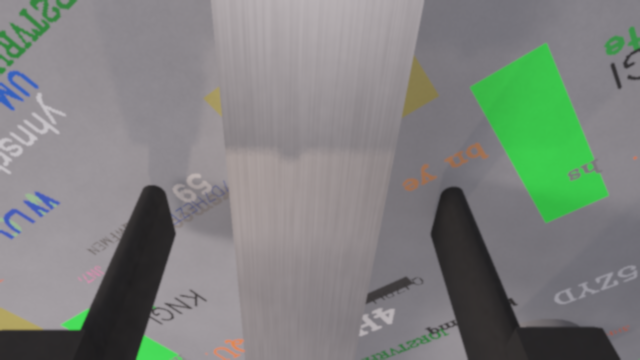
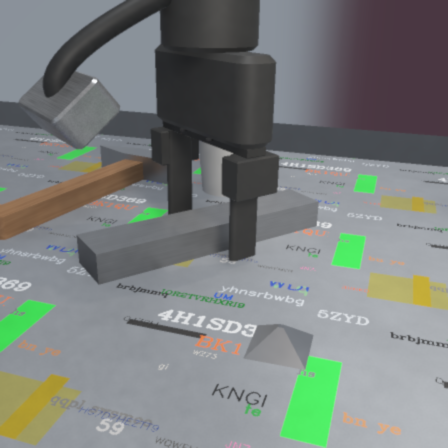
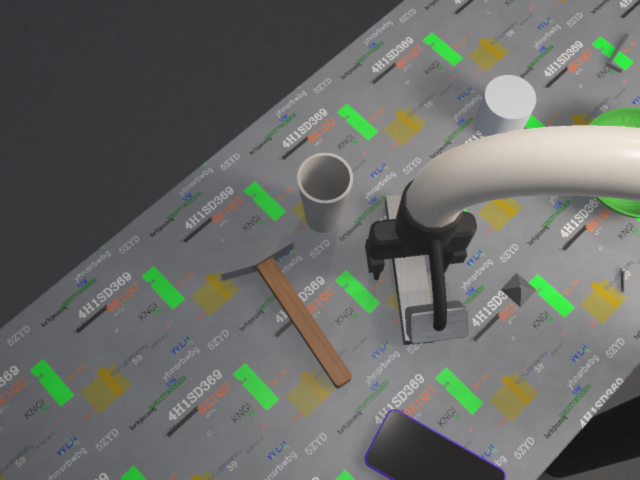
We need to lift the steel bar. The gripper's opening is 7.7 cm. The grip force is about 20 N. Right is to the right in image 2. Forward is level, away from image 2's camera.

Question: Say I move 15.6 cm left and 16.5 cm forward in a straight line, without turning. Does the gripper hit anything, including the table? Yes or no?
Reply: Yes
